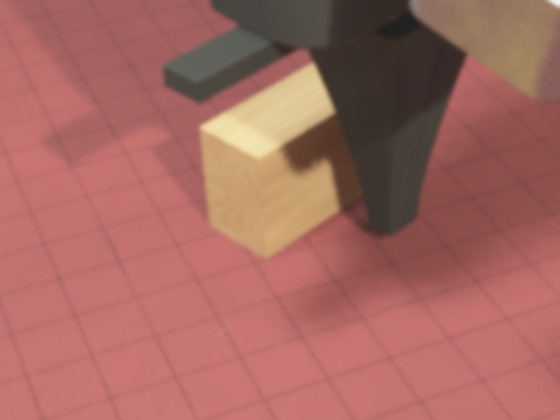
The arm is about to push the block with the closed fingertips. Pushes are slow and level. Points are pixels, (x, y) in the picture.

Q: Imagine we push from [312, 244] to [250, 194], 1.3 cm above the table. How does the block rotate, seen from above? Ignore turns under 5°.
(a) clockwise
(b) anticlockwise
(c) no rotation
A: a
